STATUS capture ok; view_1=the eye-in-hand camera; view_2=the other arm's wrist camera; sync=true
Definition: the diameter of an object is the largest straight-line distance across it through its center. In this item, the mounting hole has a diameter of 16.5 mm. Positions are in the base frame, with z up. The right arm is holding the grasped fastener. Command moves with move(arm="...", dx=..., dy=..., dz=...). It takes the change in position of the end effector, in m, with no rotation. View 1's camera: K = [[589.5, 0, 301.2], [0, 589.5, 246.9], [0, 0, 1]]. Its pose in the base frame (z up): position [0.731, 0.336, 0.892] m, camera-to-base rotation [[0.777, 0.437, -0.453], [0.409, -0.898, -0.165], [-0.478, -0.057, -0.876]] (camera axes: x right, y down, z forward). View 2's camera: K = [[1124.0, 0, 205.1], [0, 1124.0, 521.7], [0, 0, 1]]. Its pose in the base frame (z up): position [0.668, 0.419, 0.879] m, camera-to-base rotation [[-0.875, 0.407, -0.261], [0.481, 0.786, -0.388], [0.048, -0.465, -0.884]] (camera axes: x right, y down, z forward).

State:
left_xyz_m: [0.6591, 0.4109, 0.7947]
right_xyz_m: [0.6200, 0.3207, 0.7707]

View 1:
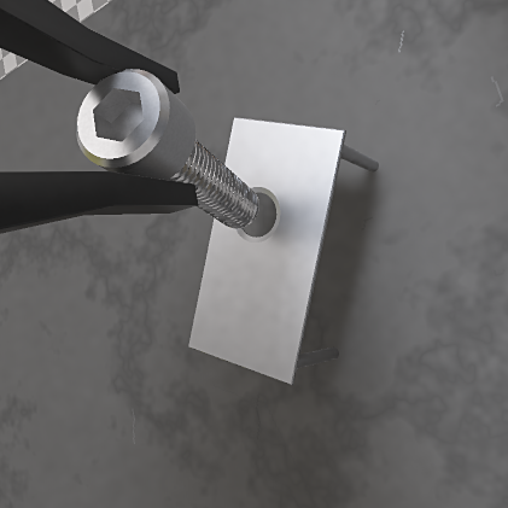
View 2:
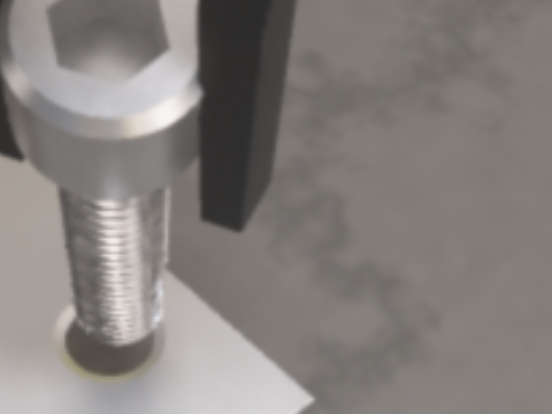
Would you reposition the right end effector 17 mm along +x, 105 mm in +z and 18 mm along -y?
move(arm="right", dx=0.0170, dy=-0.0180, dz=0.1050)
